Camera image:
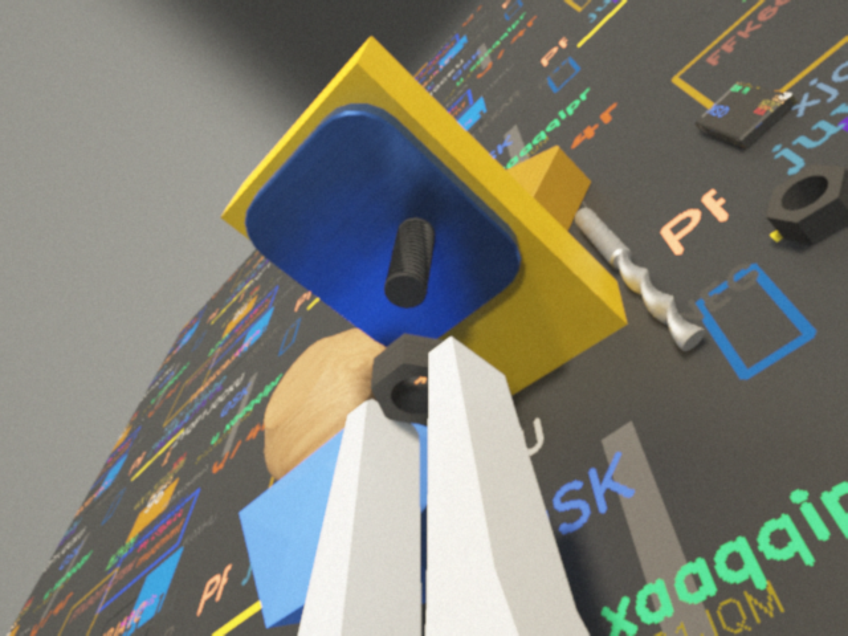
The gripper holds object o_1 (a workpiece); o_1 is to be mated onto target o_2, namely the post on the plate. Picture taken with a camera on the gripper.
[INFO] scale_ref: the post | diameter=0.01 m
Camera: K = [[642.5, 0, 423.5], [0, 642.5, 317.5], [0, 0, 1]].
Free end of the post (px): x=405, y=292
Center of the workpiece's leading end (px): x=418, y=365
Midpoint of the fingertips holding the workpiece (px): x=423, y=390
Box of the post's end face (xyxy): [383, 274, 426, 309]
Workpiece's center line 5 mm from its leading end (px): x=418, y=383
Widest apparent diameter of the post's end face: 43 px
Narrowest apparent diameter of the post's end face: 34 px
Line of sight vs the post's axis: 37°
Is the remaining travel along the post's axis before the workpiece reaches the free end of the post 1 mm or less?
No
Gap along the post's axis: 19 mm
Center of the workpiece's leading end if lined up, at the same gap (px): x=393, y=348
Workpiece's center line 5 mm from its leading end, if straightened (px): x=415, y=382
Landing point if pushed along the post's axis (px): x=426, y=307
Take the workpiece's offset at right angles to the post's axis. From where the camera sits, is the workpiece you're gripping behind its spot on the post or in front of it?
Behind
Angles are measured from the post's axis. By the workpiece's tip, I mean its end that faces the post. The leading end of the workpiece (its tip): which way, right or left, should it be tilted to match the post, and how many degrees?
Right, 6°
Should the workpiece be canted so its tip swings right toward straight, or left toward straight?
Right
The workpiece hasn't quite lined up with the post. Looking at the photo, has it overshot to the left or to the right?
It has overshot to the right.
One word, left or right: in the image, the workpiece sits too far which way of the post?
right
